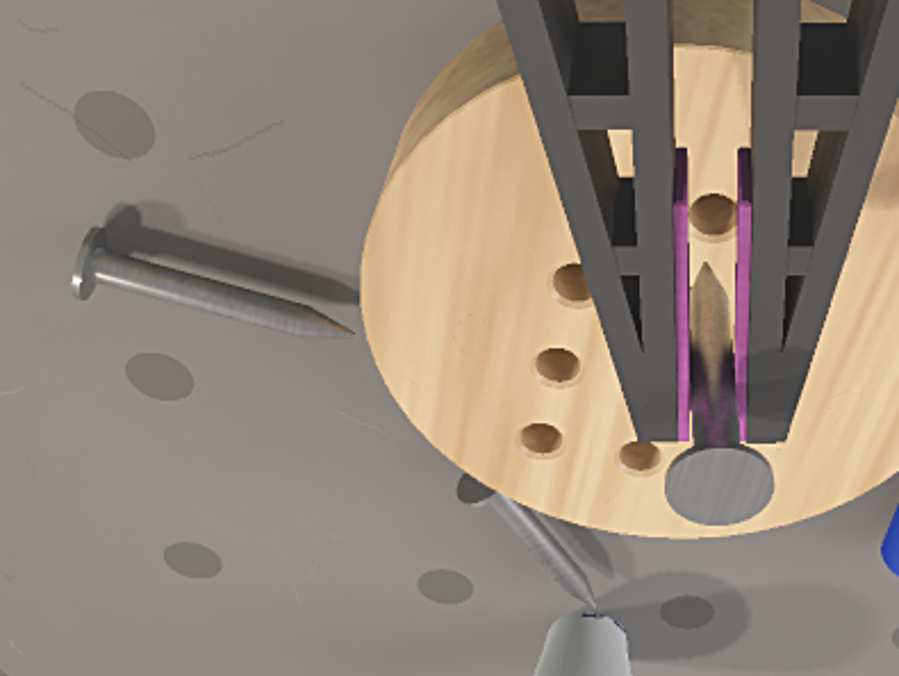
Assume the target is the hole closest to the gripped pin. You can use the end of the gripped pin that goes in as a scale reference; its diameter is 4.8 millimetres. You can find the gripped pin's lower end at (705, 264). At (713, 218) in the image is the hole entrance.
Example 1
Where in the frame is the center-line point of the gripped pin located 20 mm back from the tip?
(712, 373)

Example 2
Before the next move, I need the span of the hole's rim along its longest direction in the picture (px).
51

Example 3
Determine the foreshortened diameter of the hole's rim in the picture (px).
42

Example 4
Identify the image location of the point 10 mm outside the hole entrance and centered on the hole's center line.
(713, 267)

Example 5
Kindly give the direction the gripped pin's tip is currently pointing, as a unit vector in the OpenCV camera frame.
[-0.04, -0.66, 0.75]

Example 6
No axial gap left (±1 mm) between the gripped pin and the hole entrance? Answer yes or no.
no

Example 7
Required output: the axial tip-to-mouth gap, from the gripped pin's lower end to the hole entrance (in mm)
9

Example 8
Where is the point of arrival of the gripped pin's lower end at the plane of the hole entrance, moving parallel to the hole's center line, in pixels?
(705, 220)

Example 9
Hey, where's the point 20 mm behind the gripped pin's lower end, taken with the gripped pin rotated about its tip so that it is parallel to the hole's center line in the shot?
(704, 378)

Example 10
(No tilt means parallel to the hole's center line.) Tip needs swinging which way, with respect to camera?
Toward the camera.

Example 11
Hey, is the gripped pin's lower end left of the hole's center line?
yes

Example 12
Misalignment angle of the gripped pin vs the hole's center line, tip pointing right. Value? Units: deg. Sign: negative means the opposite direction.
-2

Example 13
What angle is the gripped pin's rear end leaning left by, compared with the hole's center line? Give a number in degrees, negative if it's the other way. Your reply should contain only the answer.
-2

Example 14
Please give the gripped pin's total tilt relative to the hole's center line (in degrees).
3

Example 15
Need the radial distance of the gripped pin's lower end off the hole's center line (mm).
1
